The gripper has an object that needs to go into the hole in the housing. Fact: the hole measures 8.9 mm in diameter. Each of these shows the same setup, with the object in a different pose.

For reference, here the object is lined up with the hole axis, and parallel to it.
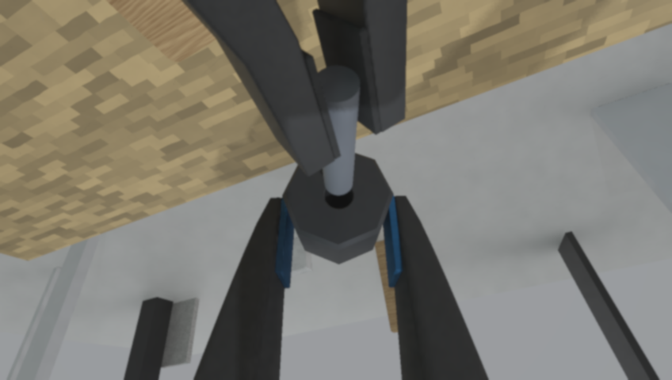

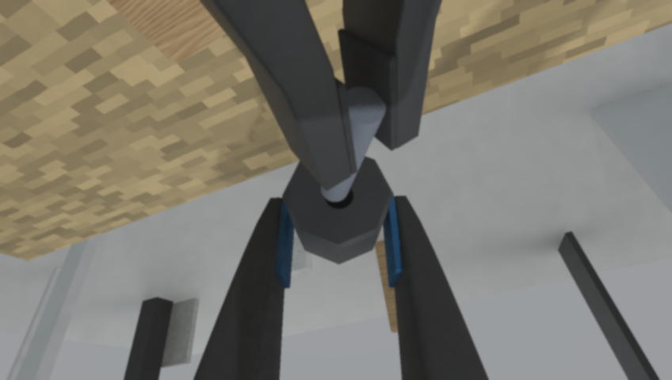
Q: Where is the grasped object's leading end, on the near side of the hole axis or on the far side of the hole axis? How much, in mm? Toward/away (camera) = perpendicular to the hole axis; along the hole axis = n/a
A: Near side, 0.6 mm
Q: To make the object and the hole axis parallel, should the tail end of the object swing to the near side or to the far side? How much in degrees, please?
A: Far side, 2°
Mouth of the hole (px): (338, 194)
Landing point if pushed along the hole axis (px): (334, 196)
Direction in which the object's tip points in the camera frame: [-0.13, 0.37, 0.92]
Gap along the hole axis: 6.1 mm

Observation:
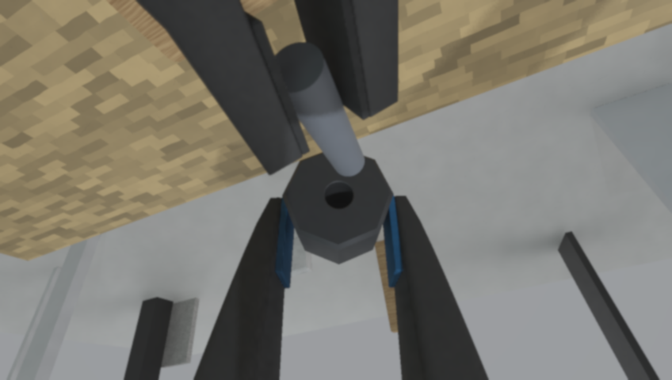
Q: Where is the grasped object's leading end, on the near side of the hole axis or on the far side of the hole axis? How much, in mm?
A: Far side, 1.2 mm
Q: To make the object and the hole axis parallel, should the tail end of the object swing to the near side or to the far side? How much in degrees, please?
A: Far side, 9°
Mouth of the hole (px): (338, 194)
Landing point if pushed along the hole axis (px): (347, 191)
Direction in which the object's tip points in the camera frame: [0.23, 0.25, 0.94]
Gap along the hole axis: 18.9 mm

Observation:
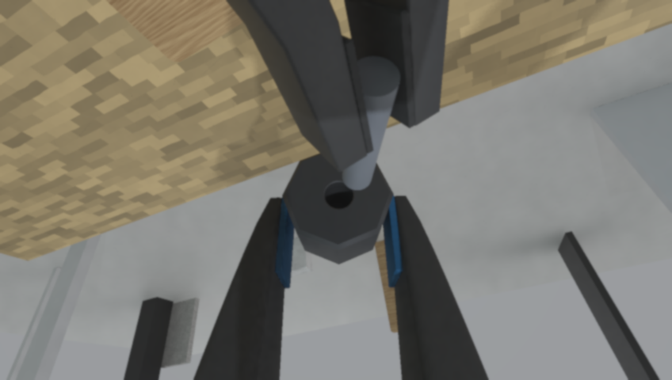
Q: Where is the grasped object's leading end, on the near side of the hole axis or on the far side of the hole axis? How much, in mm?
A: Far side, 0.5 mm
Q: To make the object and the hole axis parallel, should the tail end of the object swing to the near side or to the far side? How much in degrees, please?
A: Far side, 2°
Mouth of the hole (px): (338, 194)
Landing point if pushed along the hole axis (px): (355, 193)
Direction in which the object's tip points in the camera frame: [-0.01, 0.37, 0.93]
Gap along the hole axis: 12.1 mm

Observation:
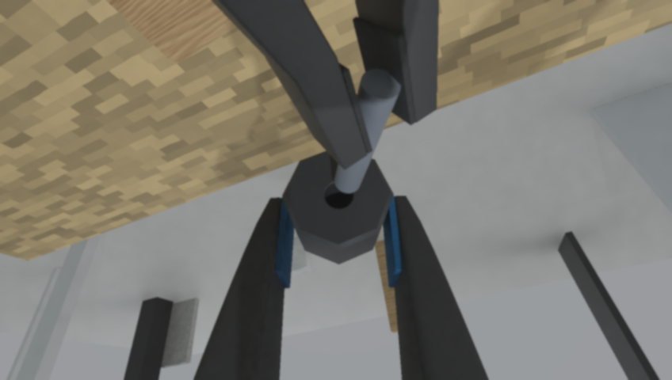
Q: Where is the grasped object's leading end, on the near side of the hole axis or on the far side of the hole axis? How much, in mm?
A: Far side, 3.1 mm
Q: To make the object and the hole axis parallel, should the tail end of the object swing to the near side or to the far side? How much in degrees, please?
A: Near side, 4°
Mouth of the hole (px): (338, 194)
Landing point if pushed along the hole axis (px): (347, 185)
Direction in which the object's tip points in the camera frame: [-0.13, 0.46, 0.88]
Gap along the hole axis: 3.0 mm

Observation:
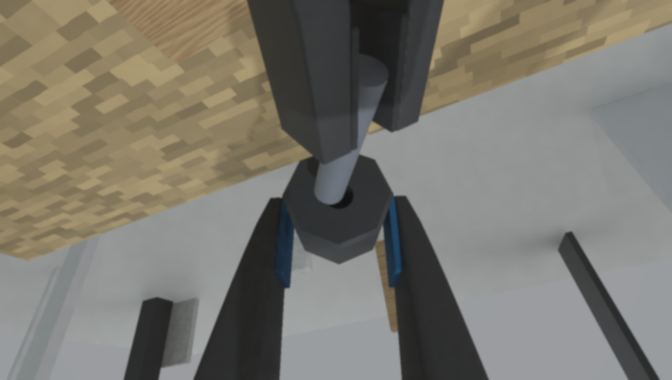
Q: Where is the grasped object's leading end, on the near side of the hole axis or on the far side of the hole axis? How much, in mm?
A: Near side, 3.8 mm
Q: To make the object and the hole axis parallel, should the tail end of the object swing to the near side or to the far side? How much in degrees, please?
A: Near side, 7°
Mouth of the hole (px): (338, 194)
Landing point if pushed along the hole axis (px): (330, 206)
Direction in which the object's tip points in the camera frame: [-0.16, 0.51, 0.84]
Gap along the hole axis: 12.0 mm

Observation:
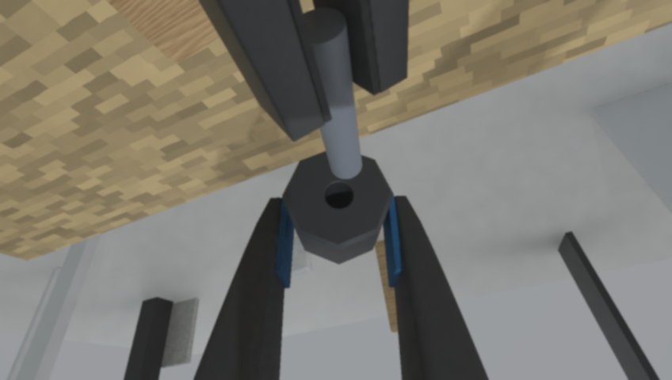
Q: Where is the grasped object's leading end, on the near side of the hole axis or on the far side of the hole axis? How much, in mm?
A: Far side, 0.2 mm
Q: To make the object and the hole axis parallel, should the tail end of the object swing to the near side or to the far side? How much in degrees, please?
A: Near side, 3°
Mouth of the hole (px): (338, 194)
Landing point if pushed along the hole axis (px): (345, 194)
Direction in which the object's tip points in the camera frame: [0.14, 0.45, 0.88]
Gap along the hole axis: 18.5 mm

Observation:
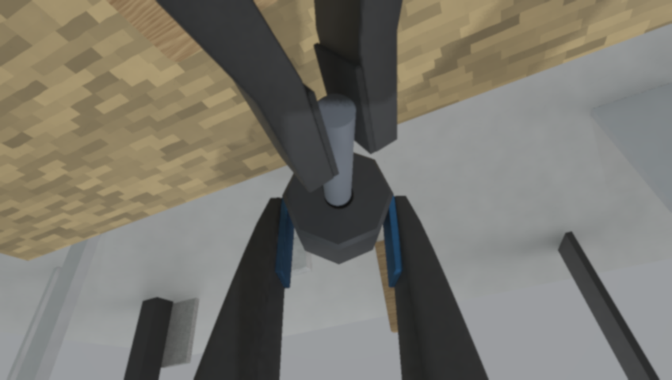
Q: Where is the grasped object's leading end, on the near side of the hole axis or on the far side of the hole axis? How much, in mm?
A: Near side, 0.3 mm
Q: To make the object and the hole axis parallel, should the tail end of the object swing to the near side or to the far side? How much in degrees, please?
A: 0°
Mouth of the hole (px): (338, 194)
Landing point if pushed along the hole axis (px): (337, 195)
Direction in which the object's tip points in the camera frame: [0.03, 0.41, 0.91]
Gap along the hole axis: 2.1 mm
